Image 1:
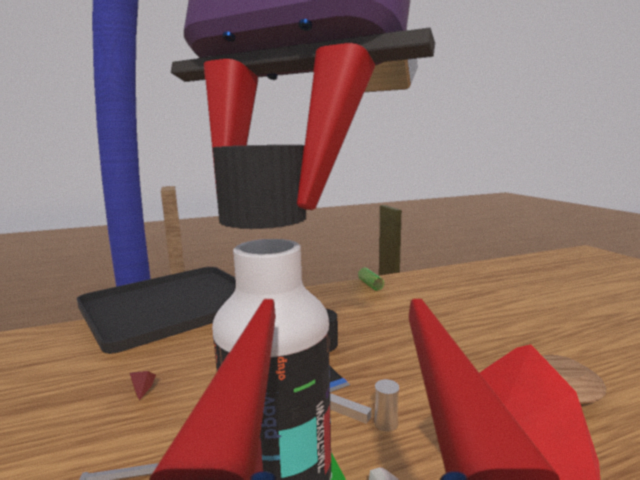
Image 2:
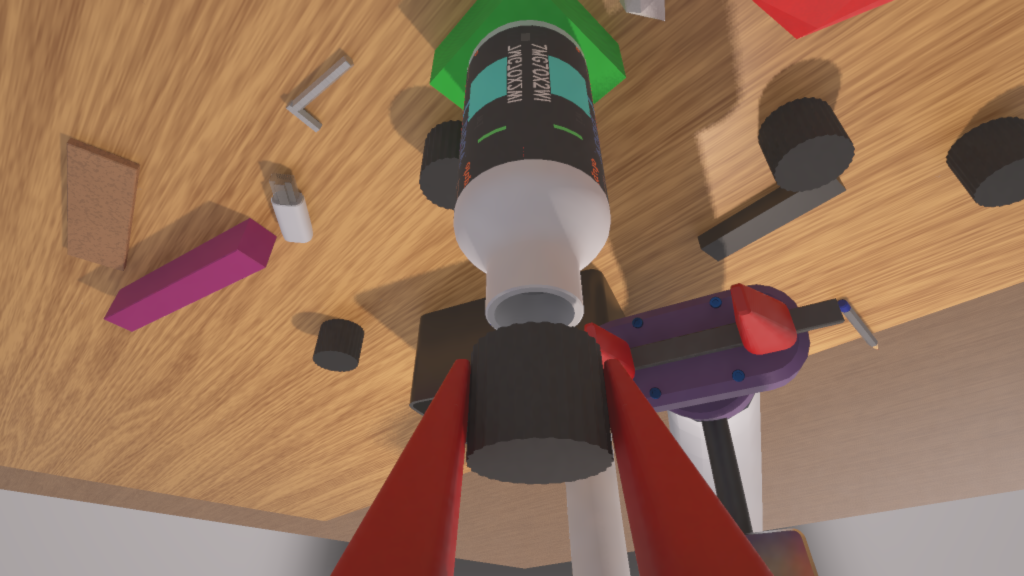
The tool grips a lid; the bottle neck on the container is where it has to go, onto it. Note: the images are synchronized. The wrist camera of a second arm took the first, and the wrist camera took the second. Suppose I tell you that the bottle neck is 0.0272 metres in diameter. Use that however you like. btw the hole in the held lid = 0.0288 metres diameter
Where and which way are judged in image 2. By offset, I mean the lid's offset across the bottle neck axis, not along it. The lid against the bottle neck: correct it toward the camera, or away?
toward the camera
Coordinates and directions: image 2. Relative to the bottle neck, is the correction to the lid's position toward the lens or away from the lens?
Toward the lens
